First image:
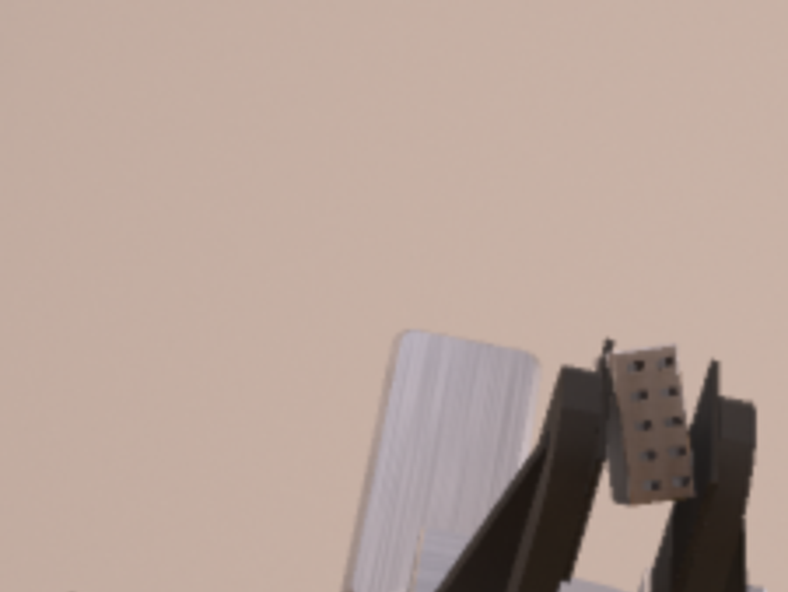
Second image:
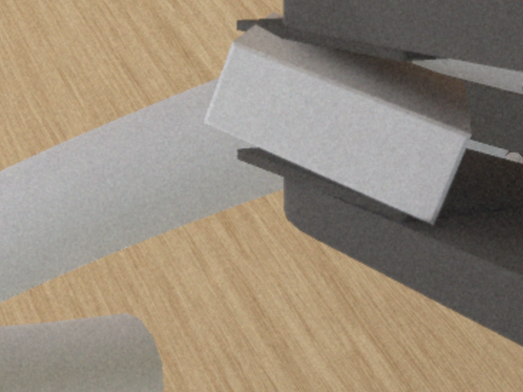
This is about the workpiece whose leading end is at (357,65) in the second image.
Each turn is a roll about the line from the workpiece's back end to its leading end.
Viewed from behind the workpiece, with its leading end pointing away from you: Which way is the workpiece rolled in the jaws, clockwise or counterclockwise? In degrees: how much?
clockwise, 19 degrees
